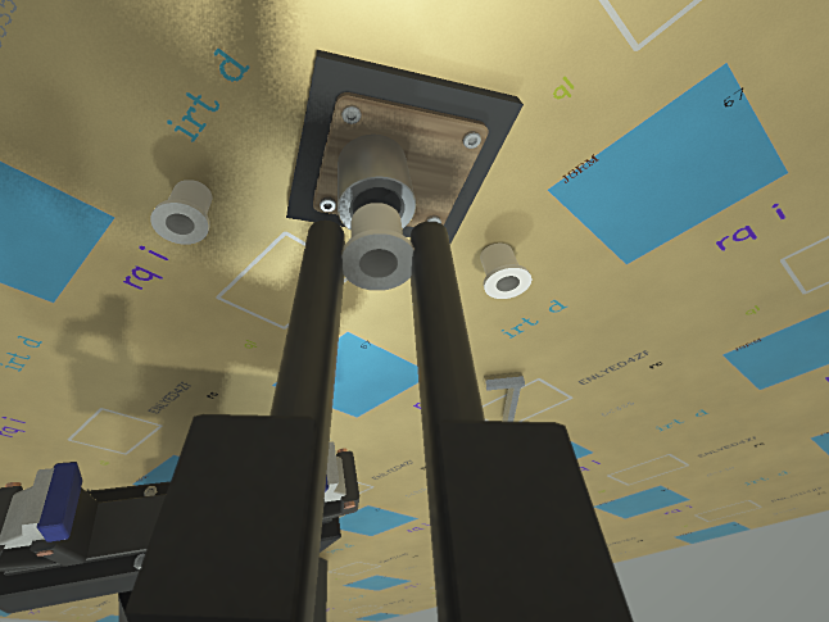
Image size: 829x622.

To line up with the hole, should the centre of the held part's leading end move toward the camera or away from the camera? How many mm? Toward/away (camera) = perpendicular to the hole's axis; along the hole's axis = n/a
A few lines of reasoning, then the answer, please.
Leading end at [376, 223], hole at [377, 209]
Gap along the axis ≈ 6.0 mm
Pushed straight in, it lands at [374, 210]
Its miss has a component of 1.1 px away from the camera
Scale that way ≈ 2.48 px/mm
Offset = 1.1 / 2.48 = 0.4 mm
=> toward, 0.4 mm

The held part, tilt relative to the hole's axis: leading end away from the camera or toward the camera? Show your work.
Leading end at [376, 223]
10 mm back along its center line: [377, 245]
If it were straight, that would be at [378, 247]
The difference has a component of 1.9 px toward the camera
At about 2.56 px/mm, that's 1.9 / 2.56 = 0.7 mm
Its rear end leans asin(0.7 / 10) = 4° that way, so its leading end points away from the camera
=> away

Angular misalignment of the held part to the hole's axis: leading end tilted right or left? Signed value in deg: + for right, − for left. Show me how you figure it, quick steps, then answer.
Leading end at [376, 223]
10 mm back along its center line: [377, 245]
If it were straight, that would be at [378, 247]
The difference has a component of 0.9 px left
At about 3.57 px/mm, that's 0.9 / 3.57 = 0.3 mm
Its rear end leans asin(0.3 / 10) = 2° that way, so its leading end points right
=> 2
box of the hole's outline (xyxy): [352, 189, 401, 227]
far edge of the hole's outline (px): [379, 227]
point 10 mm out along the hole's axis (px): [379, 231]
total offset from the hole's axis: 0.9 mm
